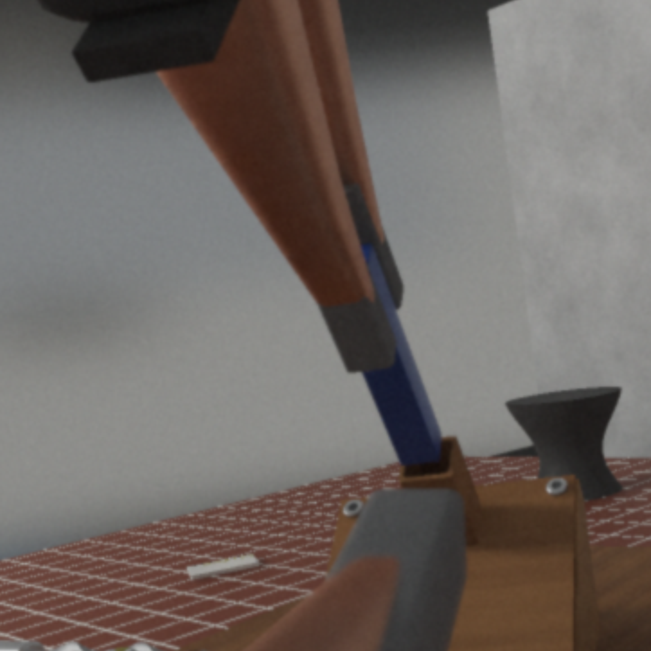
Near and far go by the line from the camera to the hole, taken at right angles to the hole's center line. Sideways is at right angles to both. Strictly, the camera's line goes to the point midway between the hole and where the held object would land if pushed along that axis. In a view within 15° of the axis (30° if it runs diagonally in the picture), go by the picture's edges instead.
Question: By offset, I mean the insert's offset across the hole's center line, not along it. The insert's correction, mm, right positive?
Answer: 0.8 mm
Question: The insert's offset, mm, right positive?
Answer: -0.8 mm
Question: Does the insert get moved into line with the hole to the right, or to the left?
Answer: right
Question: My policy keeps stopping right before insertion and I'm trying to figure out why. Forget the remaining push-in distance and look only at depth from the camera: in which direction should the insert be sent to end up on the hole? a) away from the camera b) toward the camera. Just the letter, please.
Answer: b
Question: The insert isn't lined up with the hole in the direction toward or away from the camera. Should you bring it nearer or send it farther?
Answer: Nearer
